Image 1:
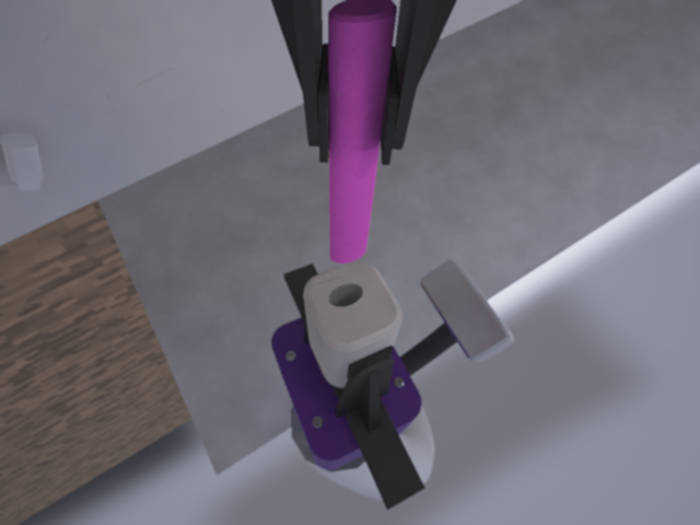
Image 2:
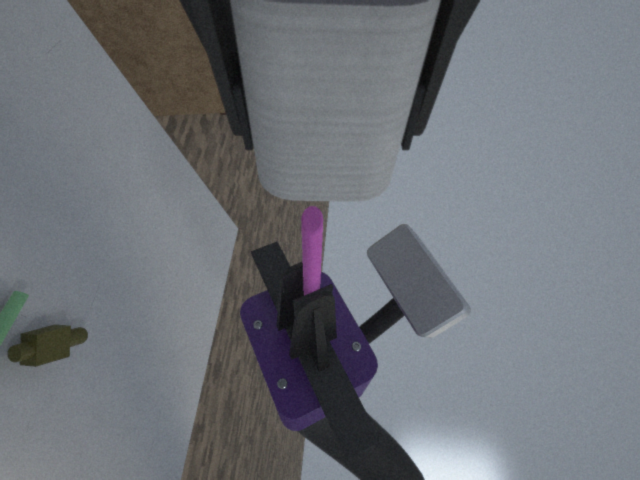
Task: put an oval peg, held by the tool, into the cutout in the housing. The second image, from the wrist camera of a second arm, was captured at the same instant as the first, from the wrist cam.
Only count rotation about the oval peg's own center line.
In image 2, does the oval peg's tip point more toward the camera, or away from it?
toward
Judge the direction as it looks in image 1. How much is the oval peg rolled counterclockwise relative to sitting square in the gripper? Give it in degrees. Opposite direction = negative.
26.6
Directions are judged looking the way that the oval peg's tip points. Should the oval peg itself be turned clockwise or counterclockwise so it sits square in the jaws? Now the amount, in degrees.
clockwise, 26.6°
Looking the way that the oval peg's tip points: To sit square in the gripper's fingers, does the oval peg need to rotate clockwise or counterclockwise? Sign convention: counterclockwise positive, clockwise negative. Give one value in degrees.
-26.6
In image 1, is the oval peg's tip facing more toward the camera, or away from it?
away
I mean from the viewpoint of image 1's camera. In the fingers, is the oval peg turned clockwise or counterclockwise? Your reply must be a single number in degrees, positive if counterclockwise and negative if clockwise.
26.6
